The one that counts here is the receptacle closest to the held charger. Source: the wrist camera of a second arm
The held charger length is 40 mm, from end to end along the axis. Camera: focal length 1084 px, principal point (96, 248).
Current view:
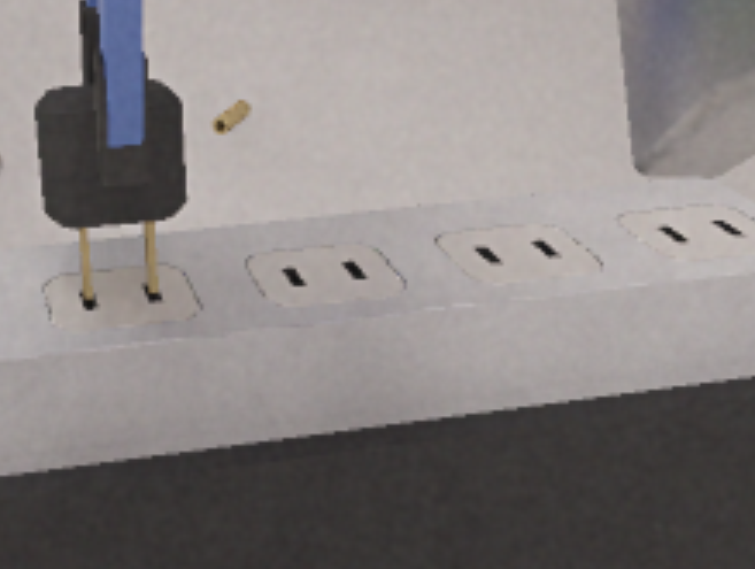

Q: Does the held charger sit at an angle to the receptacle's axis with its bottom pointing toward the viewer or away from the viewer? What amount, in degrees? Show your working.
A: If it were straight, the held charger would be seen about 60° from end-on
It's seen about 72° from end-on
Its top leans 72 - 60 = 12° away from the viewer, so its bottom points toward the viewer
Final answer: 12 deg toward
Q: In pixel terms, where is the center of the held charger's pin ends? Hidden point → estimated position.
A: (120, 292)
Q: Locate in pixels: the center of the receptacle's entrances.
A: (120, 296)
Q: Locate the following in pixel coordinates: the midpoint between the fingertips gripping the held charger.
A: (114, 141)
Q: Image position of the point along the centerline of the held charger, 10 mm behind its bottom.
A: (117, 243)
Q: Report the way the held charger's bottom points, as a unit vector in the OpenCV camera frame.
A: [0.08, 0.96, 0.26]
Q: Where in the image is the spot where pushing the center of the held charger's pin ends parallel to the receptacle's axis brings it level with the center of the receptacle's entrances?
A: (120, 296)
